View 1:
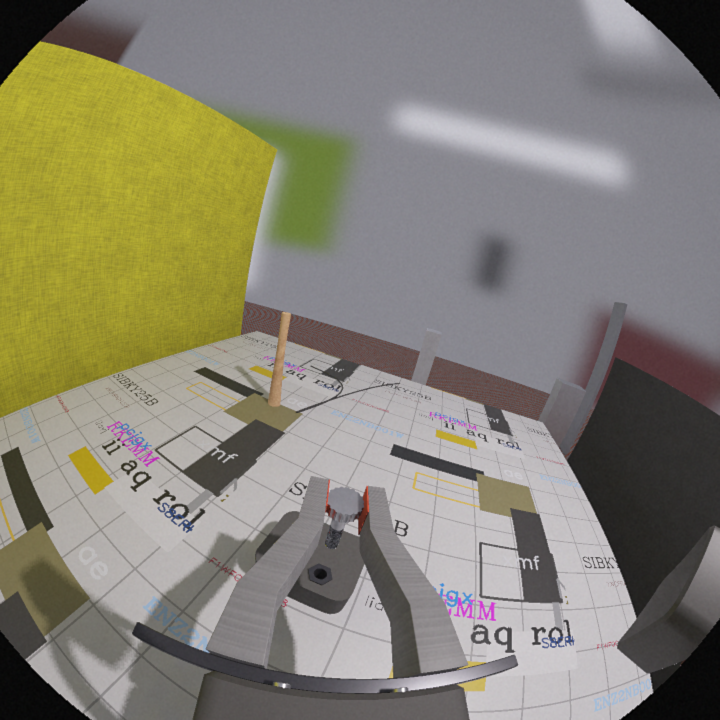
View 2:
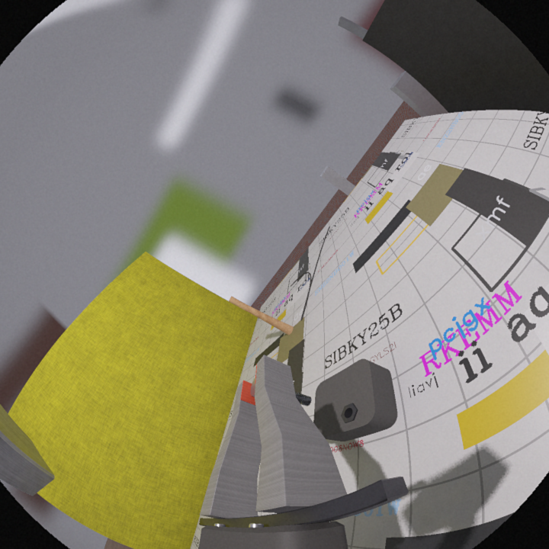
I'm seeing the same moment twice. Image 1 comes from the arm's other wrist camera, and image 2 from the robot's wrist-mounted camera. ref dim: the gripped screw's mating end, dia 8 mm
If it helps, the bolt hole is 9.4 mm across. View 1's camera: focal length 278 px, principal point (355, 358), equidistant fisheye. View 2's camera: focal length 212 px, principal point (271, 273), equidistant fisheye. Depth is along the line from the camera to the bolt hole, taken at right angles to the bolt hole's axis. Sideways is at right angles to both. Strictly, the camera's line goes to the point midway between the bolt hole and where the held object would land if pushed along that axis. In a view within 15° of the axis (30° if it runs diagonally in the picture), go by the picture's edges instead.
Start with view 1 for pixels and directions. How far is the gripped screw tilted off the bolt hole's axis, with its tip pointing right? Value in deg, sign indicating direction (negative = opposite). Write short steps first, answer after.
Tip at (331, 544)
30 mm back along its center line: (340, 514)
If it were straight, that would be at (340, 514)
The difference has a component of 0.1 px right
At about 1.93 px/mm, that's 0.1 / 1.93 = 0.1 mm
Its tail end leans asin(0.1 / 30) = 0° that way
Answer: 0
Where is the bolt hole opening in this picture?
(320, 573)
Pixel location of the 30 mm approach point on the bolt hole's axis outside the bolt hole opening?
(327, 554)
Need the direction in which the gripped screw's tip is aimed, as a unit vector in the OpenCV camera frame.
[-0.22, 0.93, 0.31]
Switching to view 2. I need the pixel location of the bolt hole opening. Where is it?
(348, 412)
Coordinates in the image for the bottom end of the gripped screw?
(308, 401)
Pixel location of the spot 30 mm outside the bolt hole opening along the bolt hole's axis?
(321, 405)
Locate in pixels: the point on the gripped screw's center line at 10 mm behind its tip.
(297, 397)
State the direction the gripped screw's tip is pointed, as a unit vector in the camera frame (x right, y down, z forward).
[0.85, 0.49, 0.16]
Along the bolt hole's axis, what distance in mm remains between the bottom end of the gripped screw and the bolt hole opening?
42.4 mm
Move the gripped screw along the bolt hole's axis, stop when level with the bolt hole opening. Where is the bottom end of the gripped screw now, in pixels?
(348, 412)
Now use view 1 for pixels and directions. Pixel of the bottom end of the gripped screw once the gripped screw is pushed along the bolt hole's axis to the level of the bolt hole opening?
(321, 573)
